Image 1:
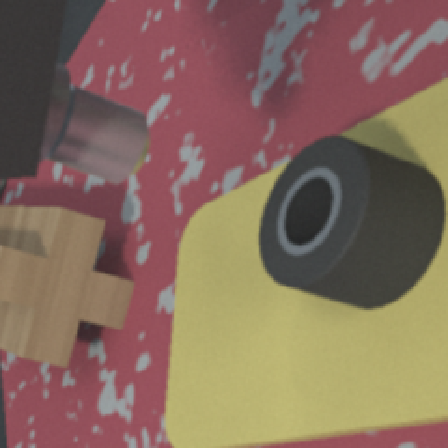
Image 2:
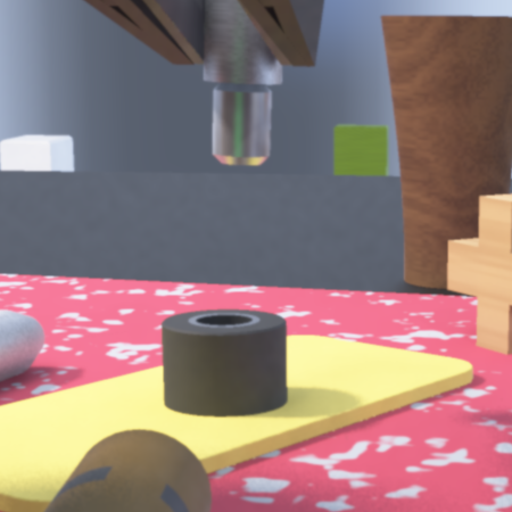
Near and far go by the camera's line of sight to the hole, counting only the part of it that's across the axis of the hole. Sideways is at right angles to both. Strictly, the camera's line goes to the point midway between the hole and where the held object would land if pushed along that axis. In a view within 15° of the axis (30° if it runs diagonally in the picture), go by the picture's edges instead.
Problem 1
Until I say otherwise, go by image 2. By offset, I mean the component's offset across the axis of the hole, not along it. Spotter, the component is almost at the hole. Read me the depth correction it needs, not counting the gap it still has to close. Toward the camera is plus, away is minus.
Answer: +0.7 mm
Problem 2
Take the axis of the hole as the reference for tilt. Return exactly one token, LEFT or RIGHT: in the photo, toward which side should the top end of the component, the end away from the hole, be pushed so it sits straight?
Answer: LEFT
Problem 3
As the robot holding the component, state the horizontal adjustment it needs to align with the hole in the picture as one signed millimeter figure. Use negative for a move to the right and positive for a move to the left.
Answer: +3.5 mm
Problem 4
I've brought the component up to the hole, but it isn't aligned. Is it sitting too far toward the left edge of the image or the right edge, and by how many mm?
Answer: The right edge, 3.5 mm
